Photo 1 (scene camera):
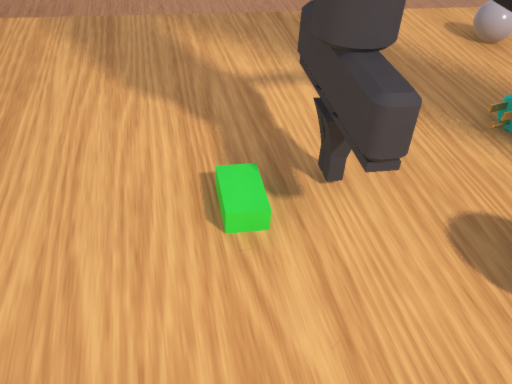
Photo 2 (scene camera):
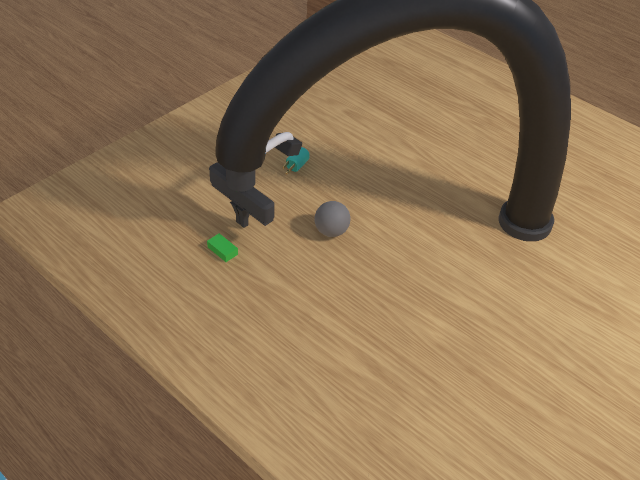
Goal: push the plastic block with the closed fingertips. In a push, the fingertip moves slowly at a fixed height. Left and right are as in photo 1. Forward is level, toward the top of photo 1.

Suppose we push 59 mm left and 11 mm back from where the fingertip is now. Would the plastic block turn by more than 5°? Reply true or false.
true
